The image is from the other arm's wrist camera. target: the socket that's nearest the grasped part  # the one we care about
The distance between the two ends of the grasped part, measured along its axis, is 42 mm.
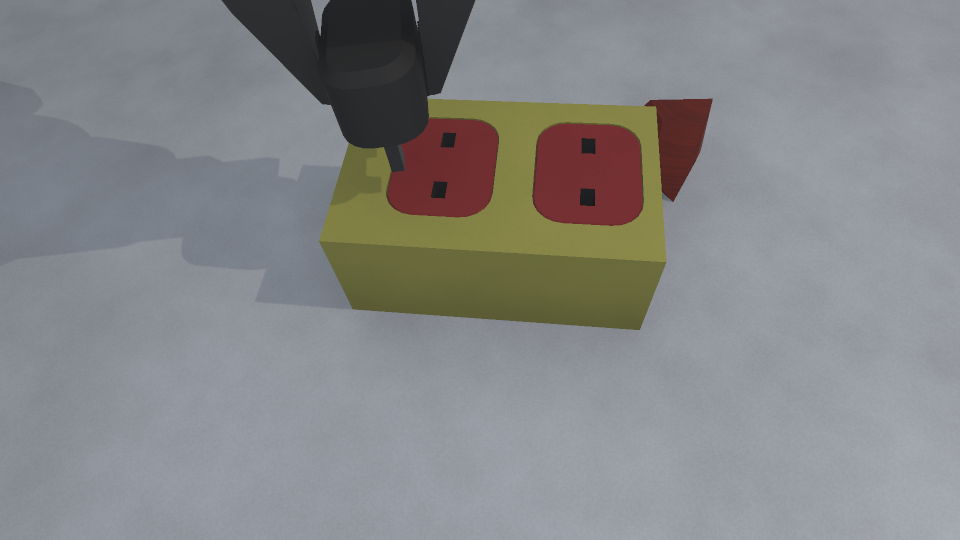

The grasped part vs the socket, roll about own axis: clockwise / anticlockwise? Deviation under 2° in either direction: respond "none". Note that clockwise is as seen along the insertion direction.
anticlockwise
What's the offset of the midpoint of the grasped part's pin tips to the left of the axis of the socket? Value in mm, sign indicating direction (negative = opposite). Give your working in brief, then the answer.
Leading end at (397, 139), socket at (444, 164)
Gap along the axis ≈ 11.0 mm
Pushed straight in, it lands at (403, 162)
Its miss has a component of 39.9 px to the left
Scale that way ≈ 2.99 px/mm
Offset = 39.9 / 2.99 = 13.3 mm
So: 13.3
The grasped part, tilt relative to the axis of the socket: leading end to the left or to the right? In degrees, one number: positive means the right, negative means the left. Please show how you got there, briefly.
Leading end at (397, 139)
30 mm back along its center line: (375, 62)
If it were straight, that would be at (379, 62)
The difference has a component of 4.0 px to the left
At about 3.62 px/mm, that's 4.0 / 3.62 = 1.1 mm
Its upper end leans asin(1.1 / 30) = 2° that way, so its leading end points to the right
So: 2
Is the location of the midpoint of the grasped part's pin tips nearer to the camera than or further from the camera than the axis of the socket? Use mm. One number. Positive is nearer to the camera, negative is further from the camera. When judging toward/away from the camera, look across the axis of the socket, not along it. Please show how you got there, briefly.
Leading end at (397, 139), socket at (444, 164)
Gap along the axis ≈ 11.0 mm
Pushed straight in, it lands at (403, 162)
Its miss has a component of 8.7 px further from the camera
Scale that way ≈ 2.22 px/mm
Offset = 8.7 / 2.22 = 3.9 mm
So: -3.9
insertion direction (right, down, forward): [0.05, 0.53, 0.85]
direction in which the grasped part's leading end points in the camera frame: [0.09, 0.53, 0.84]
